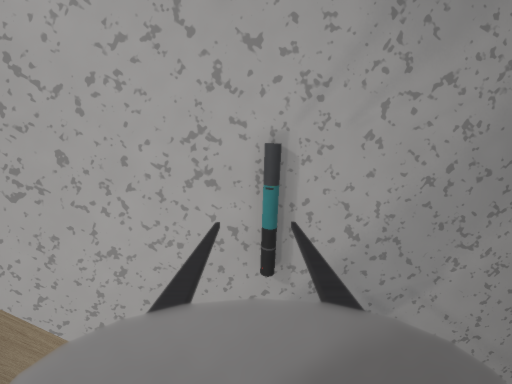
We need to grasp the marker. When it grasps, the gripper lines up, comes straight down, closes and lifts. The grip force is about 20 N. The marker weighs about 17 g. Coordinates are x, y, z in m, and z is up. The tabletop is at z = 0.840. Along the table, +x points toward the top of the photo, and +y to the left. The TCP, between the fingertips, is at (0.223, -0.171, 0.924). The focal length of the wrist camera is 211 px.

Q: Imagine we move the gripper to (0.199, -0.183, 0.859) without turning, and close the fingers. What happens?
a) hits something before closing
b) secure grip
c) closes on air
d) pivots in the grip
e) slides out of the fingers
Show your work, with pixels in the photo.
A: Open fingertips: (243, 221) and (290, 221)
Their height above the table: 0.019 m
Way in: clear.
Between the pads: nothing. They close 0.003 m short of it.
Answer: c

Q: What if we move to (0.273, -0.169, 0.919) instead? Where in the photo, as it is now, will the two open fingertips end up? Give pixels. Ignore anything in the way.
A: (214, 147) and (289, 147)
